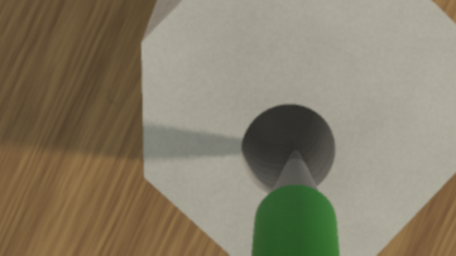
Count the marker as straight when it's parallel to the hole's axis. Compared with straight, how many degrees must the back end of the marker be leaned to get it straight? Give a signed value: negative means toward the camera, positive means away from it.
-5.0°
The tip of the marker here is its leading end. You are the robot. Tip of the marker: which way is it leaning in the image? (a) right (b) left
a
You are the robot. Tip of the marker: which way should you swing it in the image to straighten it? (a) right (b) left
b
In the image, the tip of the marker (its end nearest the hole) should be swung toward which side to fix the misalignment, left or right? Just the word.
left
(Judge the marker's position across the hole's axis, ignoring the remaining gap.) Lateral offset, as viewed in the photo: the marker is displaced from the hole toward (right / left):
Right
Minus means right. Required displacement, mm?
1.3 mm
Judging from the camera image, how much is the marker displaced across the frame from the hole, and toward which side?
1.3 mm toward the right
